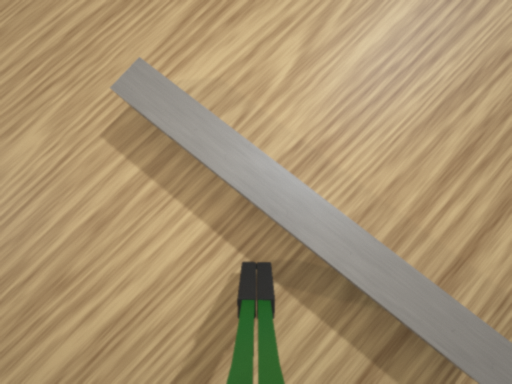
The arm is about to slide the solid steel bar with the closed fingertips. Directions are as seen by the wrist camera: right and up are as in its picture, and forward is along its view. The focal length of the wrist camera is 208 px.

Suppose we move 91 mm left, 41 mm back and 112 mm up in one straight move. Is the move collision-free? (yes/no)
yes

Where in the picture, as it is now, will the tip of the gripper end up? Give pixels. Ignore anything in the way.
[42, 44]
